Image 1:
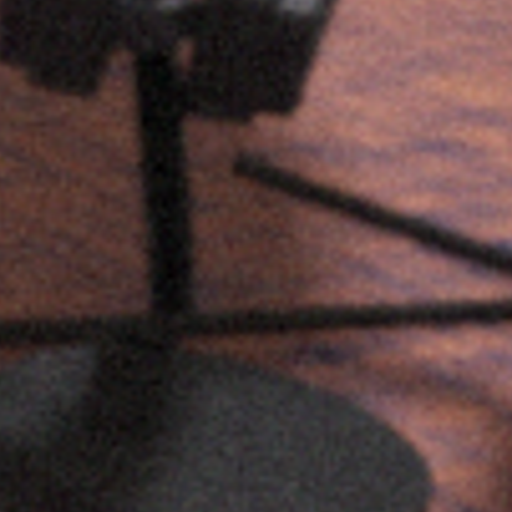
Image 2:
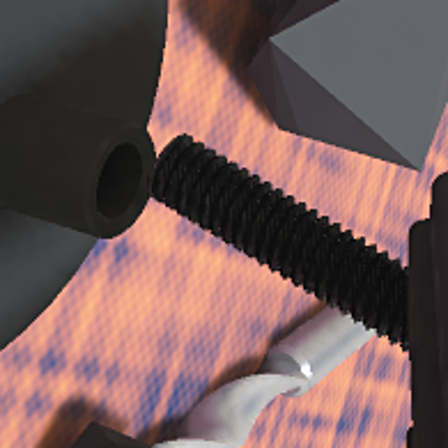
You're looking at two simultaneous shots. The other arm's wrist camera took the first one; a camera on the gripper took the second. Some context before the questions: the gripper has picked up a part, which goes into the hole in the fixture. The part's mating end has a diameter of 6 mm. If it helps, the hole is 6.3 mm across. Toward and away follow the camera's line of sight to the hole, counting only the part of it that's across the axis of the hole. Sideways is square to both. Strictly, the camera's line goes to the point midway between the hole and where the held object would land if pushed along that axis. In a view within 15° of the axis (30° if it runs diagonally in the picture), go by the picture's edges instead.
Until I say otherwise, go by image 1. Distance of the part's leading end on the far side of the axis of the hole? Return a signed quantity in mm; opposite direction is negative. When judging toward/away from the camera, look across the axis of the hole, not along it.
-0.3

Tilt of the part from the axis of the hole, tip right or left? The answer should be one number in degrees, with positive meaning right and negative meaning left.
18

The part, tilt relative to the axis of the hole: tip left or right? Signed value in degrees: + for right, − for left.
18

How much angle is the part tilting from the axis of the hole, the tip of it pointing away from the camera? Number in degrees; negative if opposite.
-1

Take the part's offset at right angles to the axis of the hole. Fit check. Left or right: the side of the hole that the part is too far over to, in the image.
Right

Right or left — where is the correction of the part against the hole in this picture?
Left
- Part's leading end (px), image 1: [174, 313]
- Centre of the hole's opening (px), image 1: [142, 341]
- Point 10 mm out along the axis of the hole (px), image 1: [163, 264]
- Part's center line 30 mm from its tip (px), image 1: [157, 64]
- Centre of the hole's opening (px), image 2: [124, 181]
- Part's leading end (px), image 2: [167, 164]
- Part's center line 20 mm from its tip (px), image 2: [379, 291]
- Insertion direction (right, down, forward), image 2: [-0.88, -0.18, 0.43]
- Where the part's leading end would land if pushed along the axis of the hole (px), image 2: [122, 152]
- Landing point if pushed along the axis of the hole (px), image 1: [165, 346]

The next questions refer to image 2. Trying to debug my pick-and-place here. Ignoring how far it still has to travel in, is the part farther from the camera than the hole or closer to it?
Closer

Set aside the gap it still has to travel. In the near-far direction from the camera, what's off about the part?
It's too near the camera.
